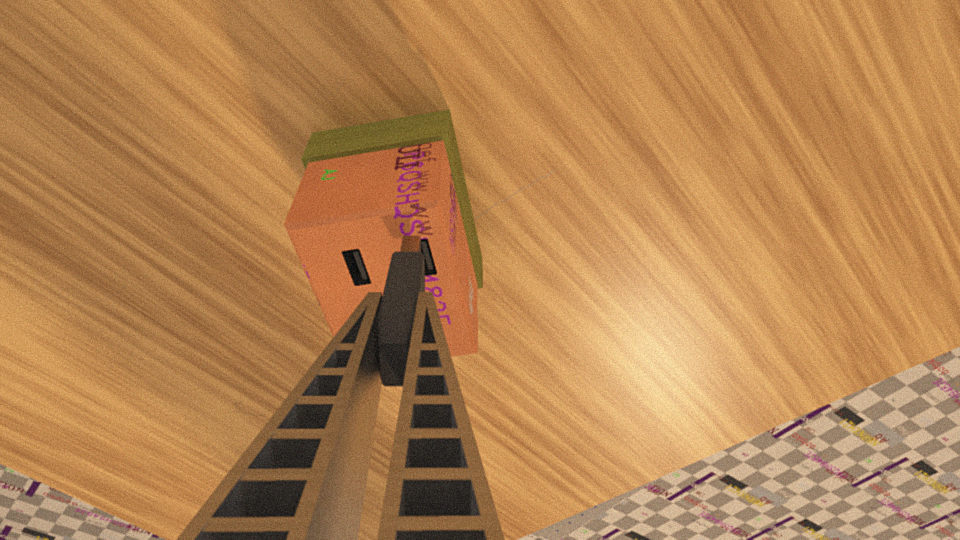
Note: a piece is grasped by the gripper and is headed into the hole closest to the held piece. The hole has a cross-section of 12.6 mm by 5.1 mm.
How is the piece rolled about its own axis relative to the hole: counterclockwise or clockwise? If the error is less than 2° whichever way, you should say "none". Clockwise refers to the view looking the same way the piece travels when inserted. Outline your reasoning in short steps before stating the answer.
Across its tip, its midline runs from (403, 256) to (421, 256)
Matched to the hole, that would run from (404, 257) to (420, 254)
So it's rolled about 11° clockwise
So: clockwise
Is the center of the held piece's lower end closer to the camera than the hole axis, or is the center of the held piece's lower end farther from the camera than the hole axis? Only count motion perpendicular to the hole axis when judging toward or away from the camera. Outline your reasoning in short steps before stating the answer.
Tip at (412, 256), hole at (423, 257)
Gap along the axis ≈ 5.3 mm
Pushed straight in, it lands at (413, 244)
Its miss has a component of 12.8 px closer to the camera
Scale that way ≈ 2.97 px/mm
Offset = 12.8 / 2.97 = 4.3 mm
So: closer
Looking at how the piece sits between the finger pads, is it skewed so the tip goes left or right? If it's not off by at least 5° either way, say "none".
none
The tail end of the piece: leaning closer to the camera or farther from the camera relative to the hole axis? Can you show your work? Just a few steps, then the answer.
If it were straight, the piece would be seen about 38° from end-on
It's seen about 26° from end-on
Its tail end leans 38 - 26 = 12° closer to the camera, so its tip points farther from the camera
So: closer
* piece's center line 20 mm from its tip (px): (406, 292)
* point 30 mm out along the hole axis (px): (416, 335)
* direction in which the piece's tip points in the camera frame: [-0.02, -0.44, 0.90]
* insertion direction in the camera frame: [-0.01, -0.62, 0.79]
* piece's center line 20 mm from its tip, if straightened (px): (406, 307)
